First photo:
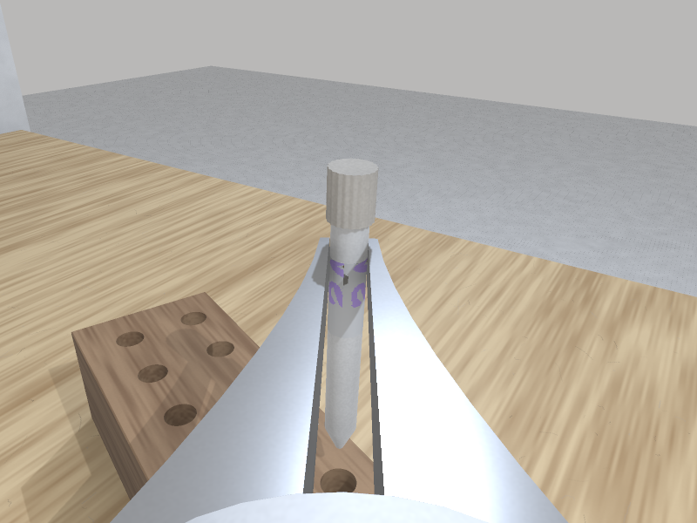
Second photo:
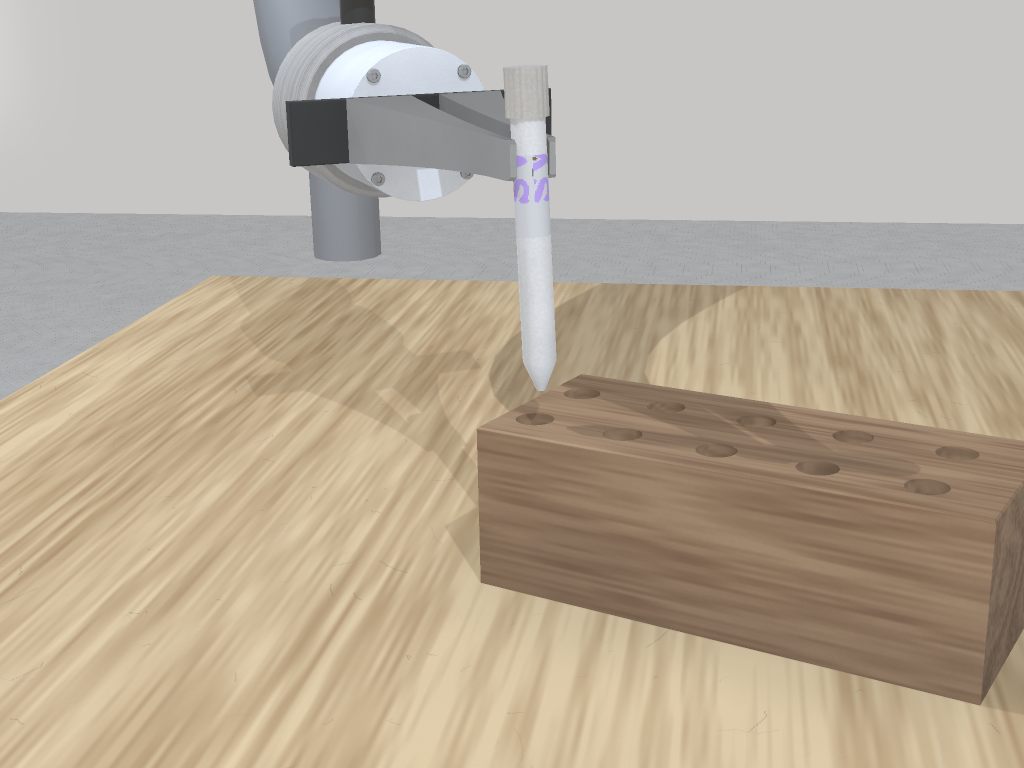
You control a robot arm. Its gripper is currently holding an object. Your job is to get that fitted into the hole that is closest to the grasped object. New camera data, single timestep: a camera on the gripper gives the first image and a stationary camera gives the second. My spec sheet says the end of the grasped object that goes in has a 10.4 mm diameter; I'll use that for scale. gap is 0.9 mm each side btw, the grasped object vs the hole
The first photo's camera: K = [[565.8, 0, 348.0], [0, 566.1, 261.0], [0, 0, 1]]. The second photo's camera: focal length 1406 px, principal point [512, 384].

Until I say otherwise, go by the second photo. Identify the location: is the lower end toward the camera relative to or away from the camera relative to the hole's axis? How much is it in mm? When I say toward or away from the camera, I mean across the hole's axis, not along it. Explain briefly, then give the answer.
The second photo: lower end at [541, 389], hole at [535, 419]
The first photo: lower end at [339, 445], hole at [338, 482]
Let g be the gap along the axis, d the offset away from the second photo's camera, and s the offset to the right in the second photo
s ≈ 2.0 mm
In the second photo it looks 9.0 mm out along the axis: 0.95 g + 0.31 d = 9.0
In the first photo it looks 11.5 mm out along the axis: 0.67 g - 0.68 d + 0.3 s = 11.5
Solving: g = 11.1 mm, d = -5.1 mm
Answer: Toward, 5.1 mm
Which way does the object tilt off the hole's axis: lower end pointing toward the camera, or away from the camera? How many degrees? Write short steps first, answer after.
If it were straight, the object would be seen about 73° from end-on
It's seen about 74° from end-on
Its tail end leans 74 - 73 = 1° away from the camera, so its lower end points toward the camera
Answer: Toward, 1 degree
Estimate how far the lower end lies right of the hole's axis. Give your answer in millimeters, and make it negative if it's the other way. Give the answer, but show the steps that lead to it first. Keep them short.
Lower end at [541, 389], hole at [535, 419]
Gap along the axis ≈ 11.2 mm
Pushed straight in, it lands at [541, 424]
Its miss has a component of 6.4 px right
Scale that way ≈ 3.19 px/mm
Offset = 6.4 / 3.19 = 2.0 mm
Answer: +2.0
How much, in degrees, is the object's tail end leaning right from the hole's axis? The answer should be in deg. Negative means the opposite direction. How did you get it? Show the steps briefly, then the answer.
Lower end at [541, 389]
50 mm back along its center line: [533, 229]
If it were straight, that would be at [539, 230]
The difference has a component of 6.0 px left
At about 3.34 px/mm, that's 6.0 / 3.34 = 1.8 mm
Its tail end leans asin(1.8 / 50) = 2° that way, so its lower end points right
Answer: -2
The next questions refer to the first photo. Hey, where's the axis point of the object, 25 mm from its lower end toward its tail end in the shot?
[342, 388]
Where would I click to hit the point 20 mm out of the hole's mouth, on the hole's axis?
[339, 437]
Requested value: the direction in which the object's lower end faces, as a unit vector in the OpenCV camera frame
[-0.04, 0.88, 0.48]
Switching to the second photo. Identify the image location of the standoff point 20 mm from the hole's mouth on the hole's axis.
[534, 358]
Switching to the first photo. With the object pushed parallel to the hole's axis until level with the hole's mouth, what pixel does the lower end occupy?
[339, 469]
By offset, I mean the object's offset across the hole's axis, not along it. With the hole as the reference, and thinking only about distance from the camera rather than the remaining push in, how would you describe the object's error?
Further from the camera than the target
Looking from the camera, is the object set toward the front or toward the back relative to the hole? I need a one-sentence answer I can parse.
It is set toward the back.
